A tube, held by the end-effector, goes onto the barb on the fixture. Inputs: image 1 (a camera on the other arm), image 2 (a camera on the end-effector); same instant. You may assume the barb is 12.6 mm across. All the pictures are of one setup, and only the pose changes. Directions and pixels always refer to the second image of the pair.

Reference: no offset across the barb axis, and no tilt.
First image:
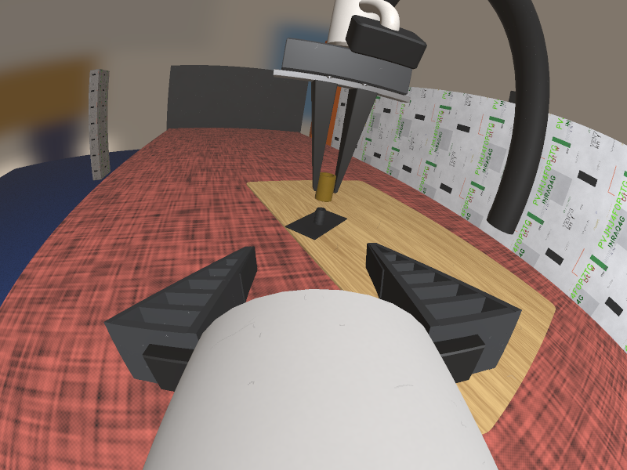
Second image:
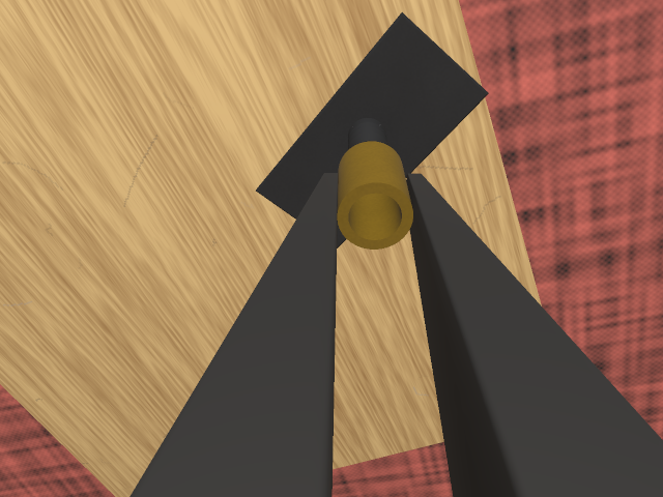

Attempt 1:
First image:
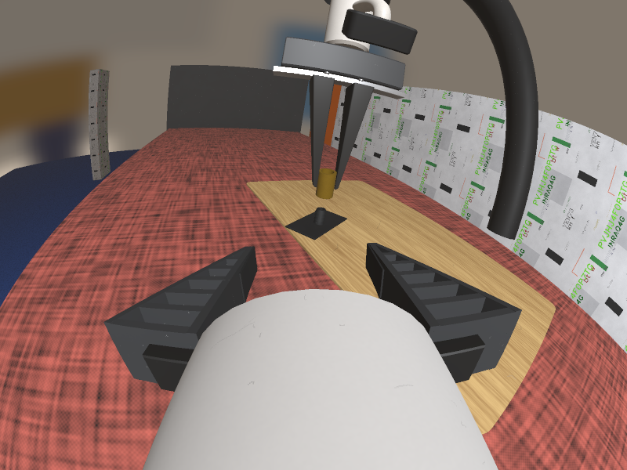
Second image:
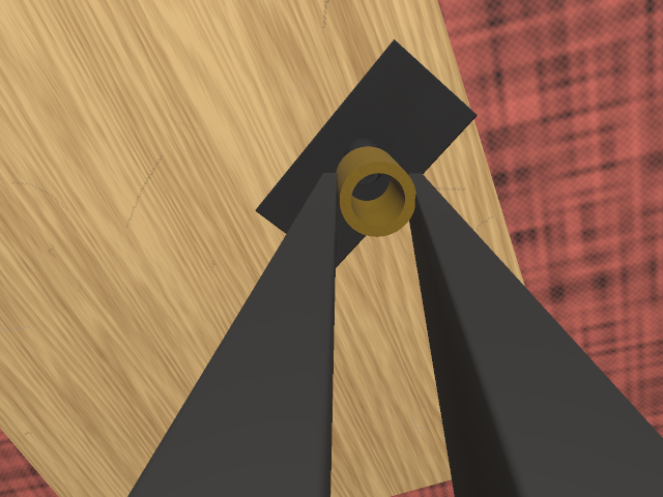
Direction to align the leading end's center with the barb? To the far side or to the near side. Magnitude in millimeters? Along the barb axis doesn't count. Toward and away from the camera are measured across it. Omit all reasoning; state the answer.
2 mm to the far side
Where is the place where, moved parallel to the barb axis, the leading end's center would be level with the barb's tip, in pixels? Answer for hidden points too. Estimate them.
[365, 163]
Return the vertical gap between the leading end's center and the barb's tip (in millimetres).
17

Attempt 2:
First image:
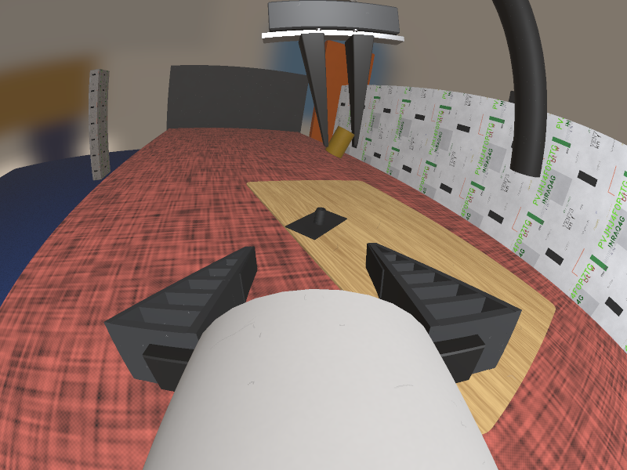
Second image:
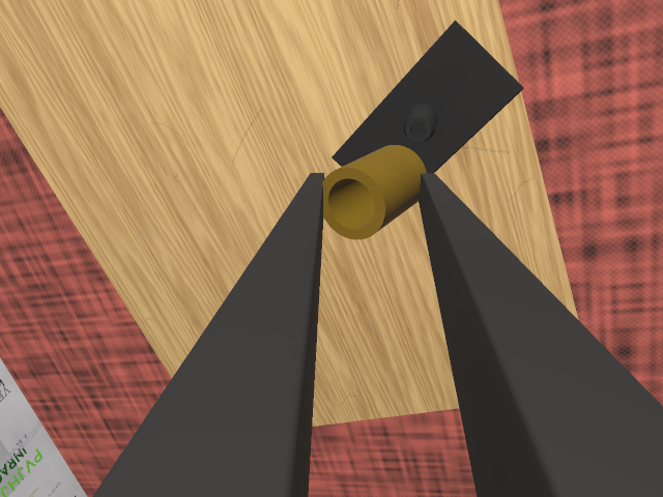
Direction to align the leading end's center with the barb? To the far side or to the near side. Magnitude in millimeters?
4 mm to the far side
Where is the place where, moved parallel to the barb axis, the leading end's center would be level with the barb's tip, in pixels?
[417, 118]
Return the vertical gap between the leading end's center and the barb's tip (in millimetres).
63

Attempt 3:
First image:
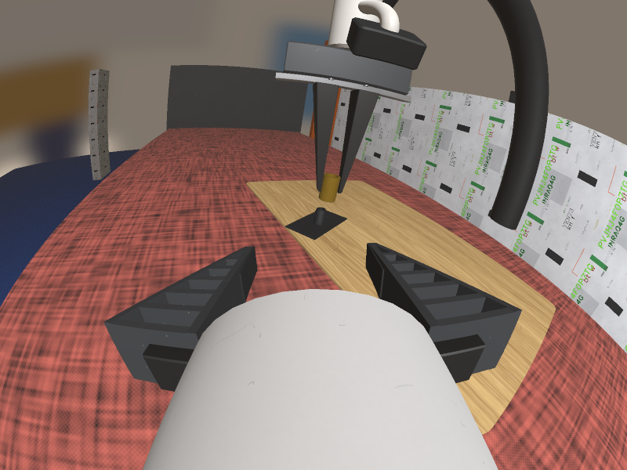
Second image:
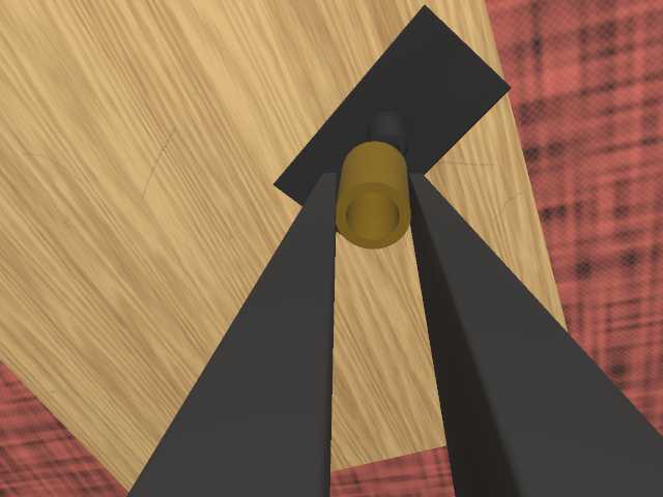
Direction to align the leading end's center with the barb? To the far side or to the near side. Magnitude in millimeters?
2 mm to the near side
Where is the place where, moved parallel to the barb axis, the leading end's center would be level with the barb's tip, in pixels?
[373, 157]
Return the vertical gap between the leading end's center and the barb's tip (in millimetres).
11
